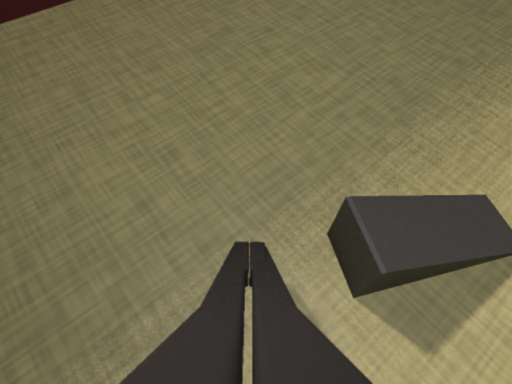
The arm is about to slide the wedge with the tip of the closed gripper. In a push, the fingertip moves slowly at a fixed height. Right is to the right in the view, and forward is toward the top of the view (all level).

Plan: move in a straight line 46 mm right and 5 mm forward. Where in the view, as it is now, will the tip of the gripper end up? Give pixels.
(362, 238)

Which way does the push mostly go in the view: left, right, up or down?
right

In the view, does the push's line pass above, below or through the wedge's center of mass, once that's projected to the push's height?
Through it

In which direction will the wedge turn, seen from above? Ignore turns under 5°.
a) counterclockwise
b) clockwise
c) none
c

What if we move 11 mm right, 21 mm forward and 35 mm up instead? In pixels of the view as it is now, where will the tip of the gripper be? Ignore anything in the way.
(282, 151)

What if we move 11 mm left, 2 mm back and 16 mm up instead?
(216, 238)

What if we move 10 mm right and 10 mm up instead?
(277, 240)

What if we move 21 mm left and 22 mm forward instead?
(201, 201)

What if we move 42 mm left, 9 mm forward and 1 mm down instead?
(147, 229)

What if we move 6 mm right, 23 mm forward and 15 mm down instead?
(262, 216)
